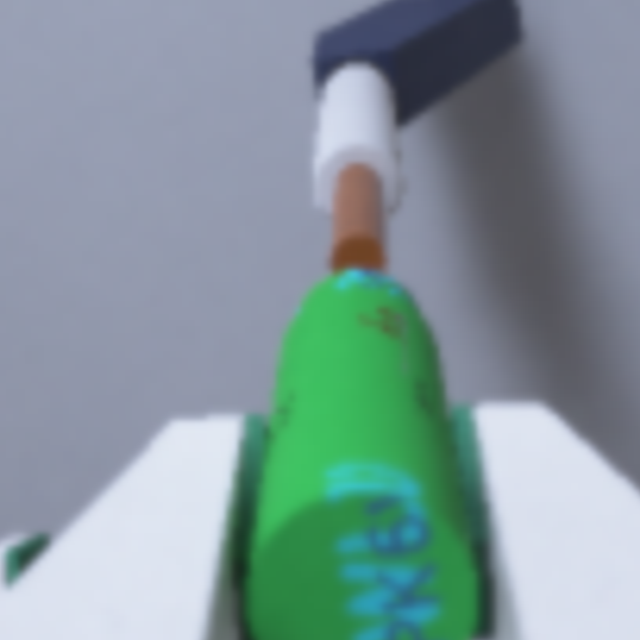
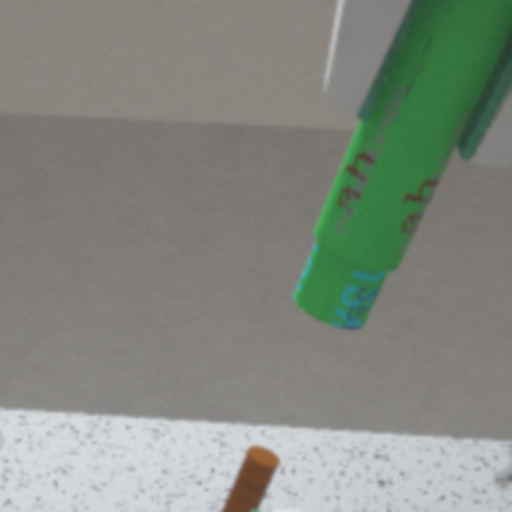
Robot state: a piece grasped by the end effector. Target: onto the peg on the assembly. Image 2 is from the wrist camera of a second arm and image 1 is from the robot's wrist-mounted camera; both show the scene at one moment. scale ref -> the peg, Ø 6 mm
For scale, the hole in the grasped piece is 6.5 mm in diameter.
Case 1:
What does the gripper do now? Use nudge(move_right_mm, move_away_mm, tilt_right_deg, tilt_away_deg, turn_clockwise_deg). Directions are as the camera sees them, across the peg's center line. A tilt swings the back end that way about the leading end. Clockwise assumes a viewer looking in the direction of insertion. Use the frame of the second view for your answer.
nudge(0.0, 0.1, 0, 0, 0)
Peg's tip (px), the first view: (358, 262)
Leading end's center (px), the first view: (359, 332)
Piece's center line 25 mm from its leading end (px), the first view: (360, 419)
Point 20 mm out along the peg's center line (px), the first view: (359, 310)
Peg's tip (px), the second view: (264, 455)
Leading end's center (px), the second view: (328, 311)
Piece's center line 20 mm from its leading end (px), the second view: (382, 190)
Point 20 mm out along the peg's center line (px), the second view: (309, 354)
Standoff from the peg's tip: 27.7 mm
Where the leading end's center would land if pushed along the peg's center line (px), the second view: (264, 455)
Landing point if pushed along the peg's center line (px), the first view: (358, 262)
